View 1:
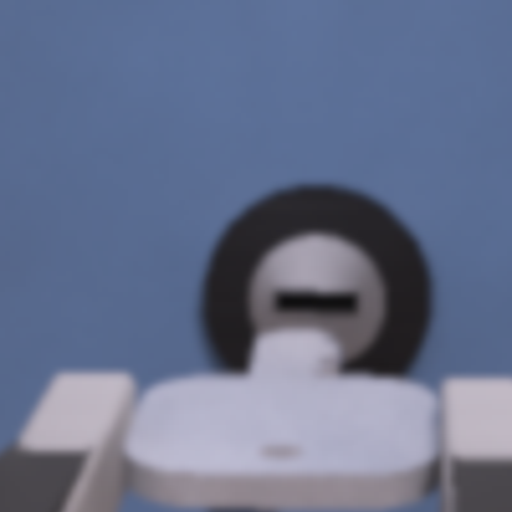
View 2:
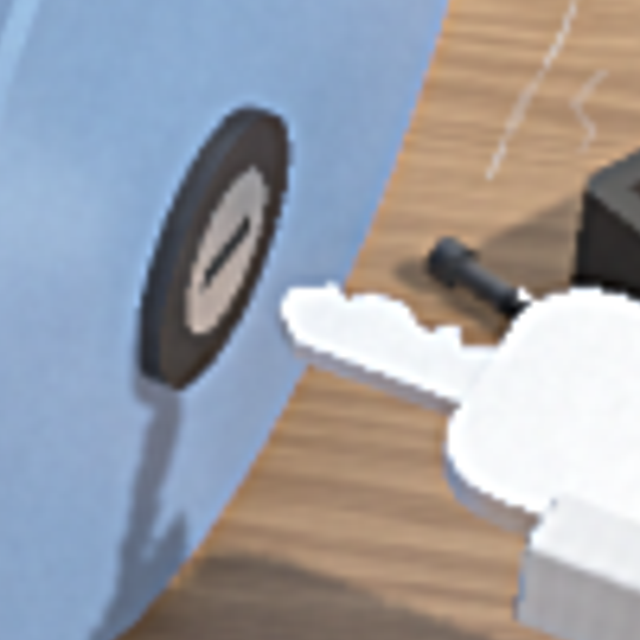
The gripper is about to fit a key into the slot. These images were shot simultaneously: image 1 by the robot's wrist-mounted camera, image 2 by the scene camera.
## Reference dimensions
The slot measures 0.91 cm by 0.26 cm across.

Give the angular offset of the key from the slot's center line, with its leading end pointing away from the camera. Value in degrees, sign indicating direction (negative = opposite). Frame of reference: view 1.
0

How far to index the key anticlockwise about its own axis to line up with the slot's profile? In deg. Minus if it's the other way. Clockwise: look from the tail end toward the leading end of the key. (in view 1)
0

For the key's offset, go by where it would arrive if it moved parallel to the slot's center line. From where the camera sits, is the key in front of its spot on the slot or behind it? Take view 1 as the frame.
behind

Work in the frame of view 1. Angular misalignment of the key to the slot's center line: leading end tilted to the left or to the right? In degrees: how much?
1° left

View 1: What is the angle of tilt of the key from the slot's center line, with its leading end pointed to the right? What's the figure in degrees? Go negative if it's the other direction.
-1

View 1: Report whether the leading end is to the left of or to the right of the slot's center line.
left
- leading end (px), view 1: (300, 338)
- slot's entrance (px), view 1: (317, 302)
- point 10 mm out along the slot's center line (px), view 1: (312, 327)
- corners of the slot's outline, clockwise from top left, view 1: (274, 289), (359, 290), (359, 314), (274, 313)
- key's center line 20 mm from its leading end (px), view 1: (292, 396)
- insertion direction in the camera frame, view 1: [0.02, -0.30, 0.95]
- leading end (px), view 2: (285, 307)
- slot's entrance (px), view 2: (226, 252)
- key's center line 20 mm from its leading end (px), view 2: (502, 387)
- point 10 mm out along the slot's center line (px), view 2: (332, 291)
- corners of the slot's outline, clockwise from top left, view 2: (250, 209), (248, 232), (201, 294), (203, 271)
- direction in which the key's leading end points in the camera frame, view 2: [-0.90, -0.33, 0.29]
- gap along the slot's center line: 6 mm
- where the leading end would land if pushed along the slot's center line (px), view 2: (217, 281)
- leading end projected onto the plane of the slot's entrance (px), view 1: (303, 322)
